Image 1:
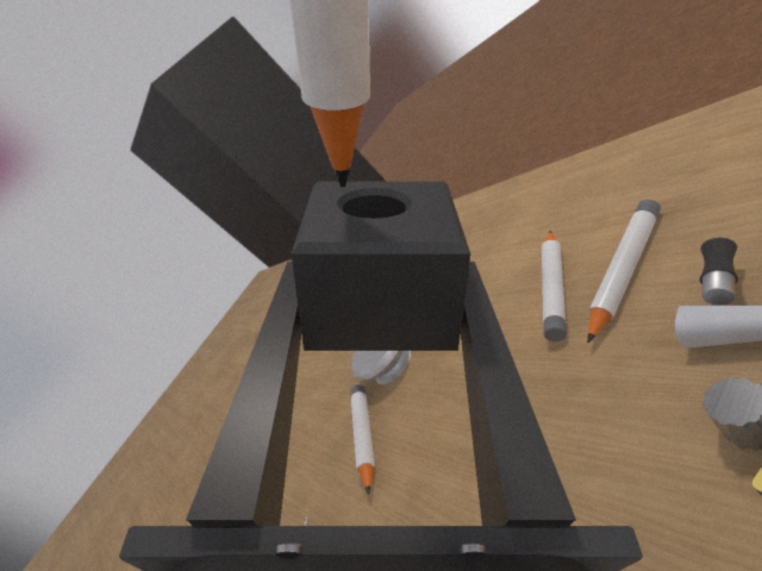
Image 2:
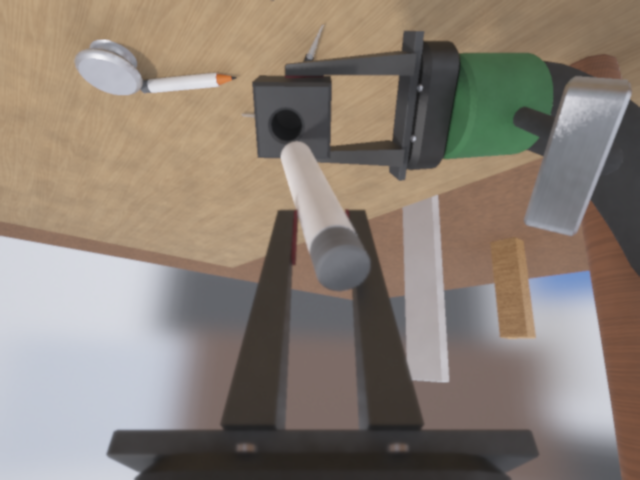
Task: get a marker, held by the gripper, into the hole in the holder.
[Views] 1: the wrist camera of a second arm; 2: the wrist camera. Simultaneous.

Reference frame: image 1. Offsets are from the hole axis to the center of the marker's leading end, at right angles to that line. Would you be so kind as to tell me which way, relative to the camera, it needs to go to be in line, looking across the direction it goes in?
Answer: Away from the camera
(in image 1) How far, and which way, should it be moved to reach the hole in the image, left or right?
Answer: 9.3 mm right
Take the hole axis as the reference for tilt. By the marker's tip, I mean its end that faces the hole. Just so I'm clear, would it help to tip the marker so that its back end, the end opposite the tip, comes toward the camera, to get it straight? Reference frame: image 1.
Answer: No
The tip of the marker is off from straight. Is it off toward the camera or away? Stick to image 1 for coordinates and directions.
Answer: away
